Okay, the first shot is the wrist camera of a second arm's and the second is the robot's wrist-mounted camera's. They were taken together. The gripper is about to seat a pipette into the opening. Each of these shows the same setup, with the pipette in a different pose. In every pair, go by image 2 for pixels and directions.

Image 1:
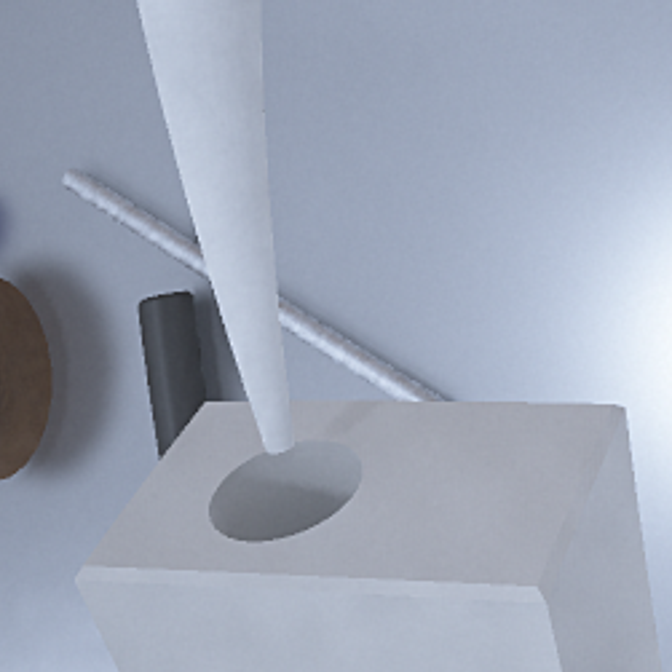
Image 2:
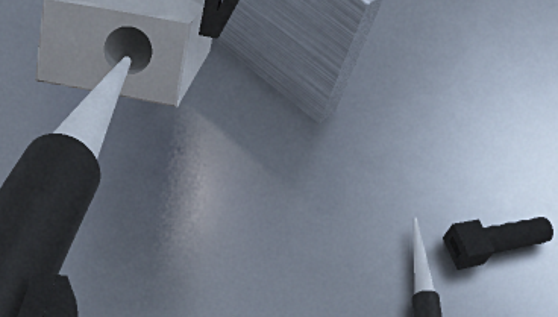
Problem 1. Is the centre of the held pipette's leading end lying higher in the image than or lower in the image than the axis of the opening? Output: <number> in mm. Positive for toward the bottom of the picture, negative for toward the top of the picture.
+1.8

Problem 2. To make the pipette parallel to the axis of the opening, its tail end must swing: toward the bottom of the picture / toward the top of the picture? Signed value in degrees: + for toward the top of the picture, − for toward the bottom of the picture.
+7

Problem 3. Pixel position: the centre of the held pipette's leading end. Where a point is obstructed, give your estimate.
[126, 61]

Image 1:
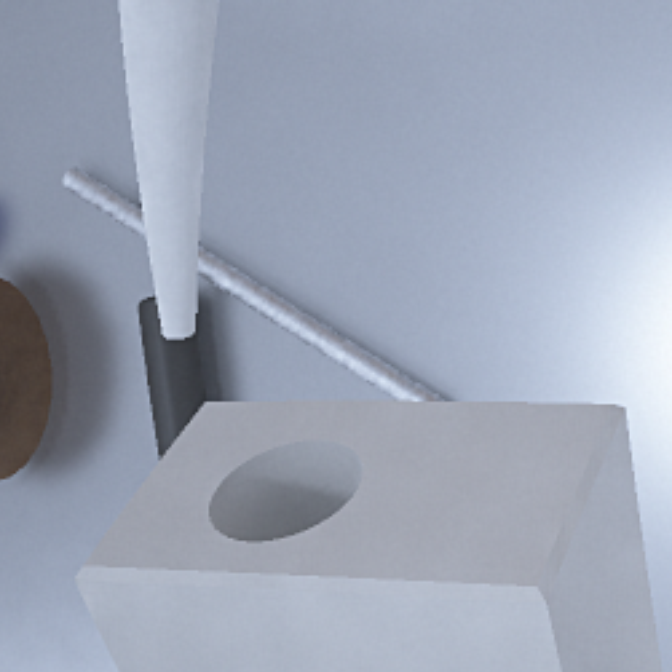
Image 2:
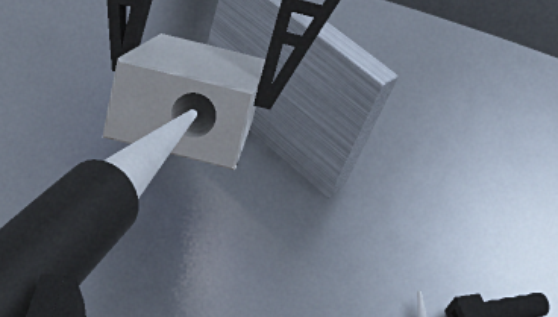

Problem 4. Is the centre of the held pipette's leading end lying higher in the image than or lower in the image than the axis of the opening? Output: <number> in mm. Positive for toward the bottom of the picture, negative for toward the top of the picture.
-3.6

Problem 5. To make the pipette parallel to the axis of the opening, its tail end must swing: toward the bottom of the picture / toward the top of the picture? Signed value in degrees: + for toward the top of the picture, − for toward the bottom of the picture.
+4

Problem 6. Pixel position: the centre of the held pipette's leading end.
[192, 113]

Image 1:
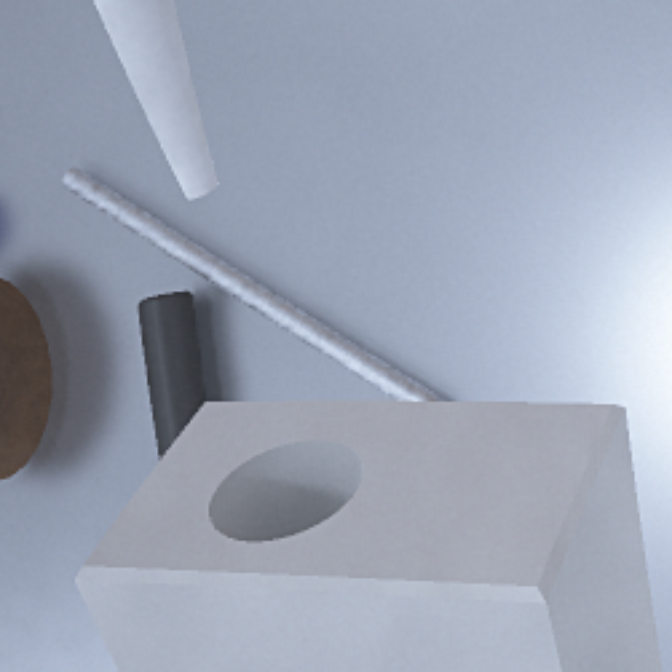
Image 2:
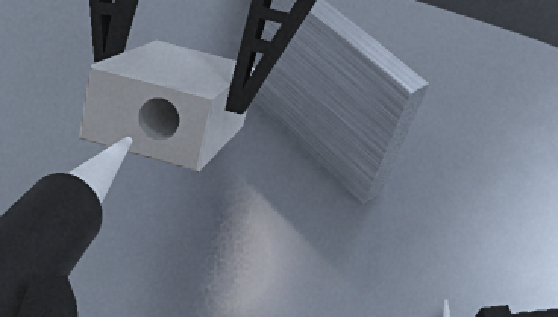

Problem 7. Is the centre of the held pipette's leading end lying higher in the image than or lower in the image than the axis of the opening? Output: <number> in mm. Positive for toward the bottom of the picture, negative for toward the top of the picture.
+0.1

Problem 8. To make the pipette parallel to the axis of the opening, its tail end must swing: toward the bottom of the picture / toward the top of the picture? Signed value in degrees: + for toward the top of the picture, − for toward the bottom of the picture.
+1

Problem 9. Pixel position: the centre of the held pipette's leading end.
[128, 140]

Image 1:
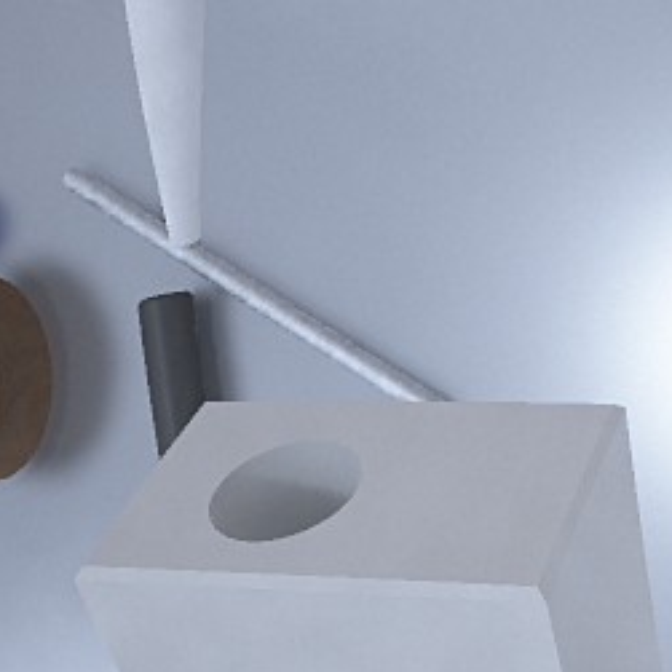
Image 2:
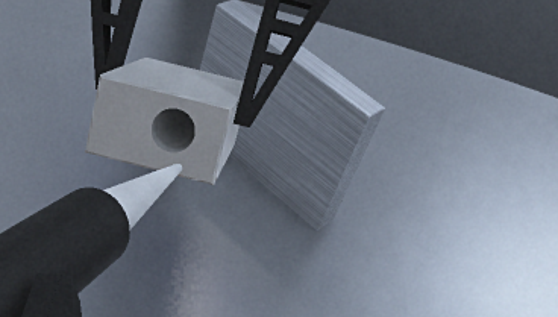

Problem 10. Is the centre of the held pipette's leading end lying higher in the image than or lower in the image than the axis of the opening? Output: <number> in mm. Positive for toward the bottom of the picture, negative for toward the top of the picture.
+5.7

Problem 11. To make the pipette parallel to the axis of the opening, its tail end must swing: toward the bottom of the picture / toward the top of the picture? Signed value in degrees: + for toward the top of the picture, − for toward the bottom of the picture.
-1

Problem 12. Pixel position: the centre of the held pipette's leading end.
[178, 167]
